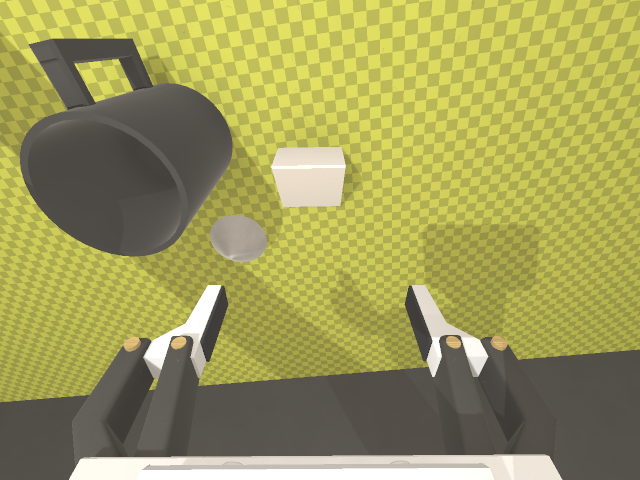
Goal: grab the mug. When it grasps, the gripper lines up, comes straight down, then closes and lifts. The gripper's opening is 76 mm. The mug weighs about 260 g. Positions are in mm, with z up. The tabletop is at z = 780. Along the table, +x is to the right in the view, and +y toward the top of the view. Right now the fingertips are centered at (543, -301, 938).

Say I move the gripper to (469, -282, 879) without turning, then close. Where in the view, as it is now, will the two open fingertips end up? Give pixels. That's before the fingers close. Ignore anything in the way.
(111, 194) and (251, 194)

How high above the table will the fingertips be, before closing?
99 mm

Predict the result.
It's held firmly, and lifts cleanly.

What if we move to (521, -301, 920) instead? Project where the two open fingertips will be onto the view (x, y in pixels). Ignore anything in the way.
(190, 268) and (351, 268)

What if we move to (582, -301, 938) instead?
(320, 294) and (499, 294)

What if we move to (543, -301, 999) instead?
(165, 467) and (465, 465)

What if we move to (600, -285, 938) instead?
(365, 265) and (557, 265)

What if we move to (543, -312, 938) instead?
(230, 313) and (402, 313)

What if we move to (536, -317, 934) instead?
(219, 314) and (383, 314)

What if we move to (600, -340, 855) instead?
(344, 253) and (449, 253)
